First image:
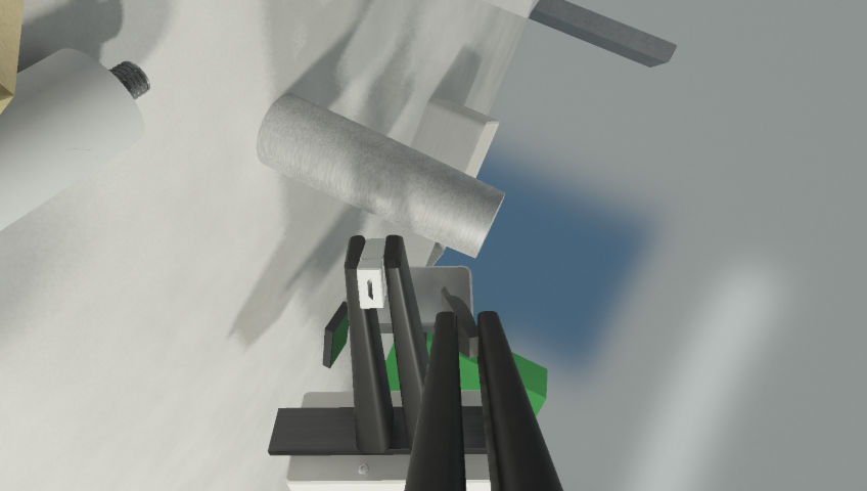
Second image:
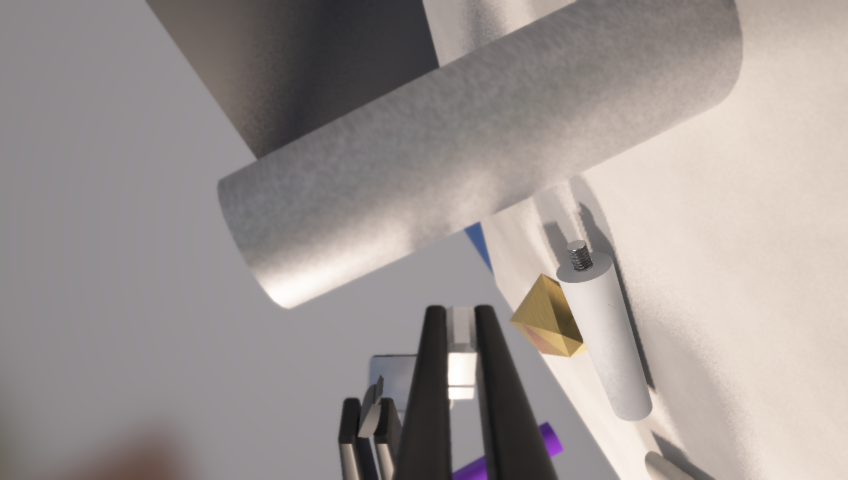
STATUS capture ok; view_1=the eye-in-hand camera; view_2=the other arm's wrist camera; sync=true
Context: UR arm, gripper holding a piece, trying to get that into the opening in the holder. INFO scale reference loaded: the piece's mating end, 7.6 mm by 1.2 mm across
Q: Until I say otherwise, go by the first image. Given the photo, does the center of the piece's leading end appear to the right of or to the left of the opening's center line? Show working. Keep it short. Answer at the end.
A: Tip at (442, 296), opening at (370, 289)
Gap along the axis ≈ 2.7 mm
Pushed straight in, it lands at (442, 292)
Its miss has a component of 72.4 px to the right
Scale that way ≈ 3.23 px/mm
Offset = 72.4 / 3.23 = 22.4 mm
=> Right
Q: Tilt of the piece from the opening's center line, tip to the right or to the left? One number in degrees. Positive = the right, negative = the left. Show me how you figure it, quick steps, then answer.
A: Tip at (442, 296)
20 mm back along its center line: (465, 334)
If it were straight, that would be at (443, 335)
The difference has a component of 22.8 px to the right
At about 3.69 px/mm, that's 22.8 / 3.69 = 6.2 mm
Its back end leans asin(6.2 / 20) = 18° that way, so its tip points to the left
=> -18
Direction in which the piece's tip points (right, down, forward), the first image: [-0.30, -0.42, 0.86]
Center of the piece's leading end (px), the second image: (381, 385)
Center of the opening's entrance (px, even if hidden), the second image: (459, 376)
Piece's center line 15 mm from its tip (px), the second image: (370, 411)
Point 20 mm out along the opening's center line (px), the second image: (457, 410)
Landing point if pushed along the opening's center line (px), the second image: (380, 381)
